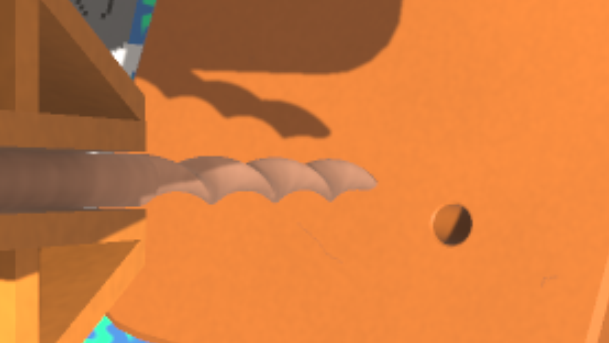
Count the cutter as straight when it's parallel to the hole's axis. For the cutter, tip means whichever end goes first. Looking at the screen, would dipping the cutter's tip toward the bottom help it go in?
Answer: Yes

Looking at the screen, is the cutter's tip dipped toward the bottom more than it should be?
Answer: No

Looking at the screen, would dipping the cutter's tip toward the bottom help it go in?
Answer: Yes

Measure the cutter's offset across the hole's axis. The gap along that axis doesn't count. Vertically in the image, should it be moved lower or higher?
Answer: Lower

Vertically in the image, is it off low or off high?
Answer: High

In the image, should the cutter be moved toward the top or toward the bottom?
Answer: Bottom

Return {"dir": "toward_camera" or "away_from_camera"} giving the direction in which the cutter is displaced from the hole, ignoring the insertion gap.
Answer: {"dir": "toward_camera"}

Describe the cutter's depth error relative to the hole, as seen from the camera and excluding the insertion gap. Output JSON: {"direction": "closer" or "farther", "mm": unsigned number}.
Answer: {"direction": "closer", "mm": 1}

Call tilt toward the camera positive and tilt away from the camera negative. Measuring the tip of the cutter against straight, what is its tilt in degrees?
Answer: -3°

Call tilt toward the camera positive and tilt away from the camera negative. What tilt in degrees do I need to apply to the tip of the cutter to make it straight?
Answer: +3°

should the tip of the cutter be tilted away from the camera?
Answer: no
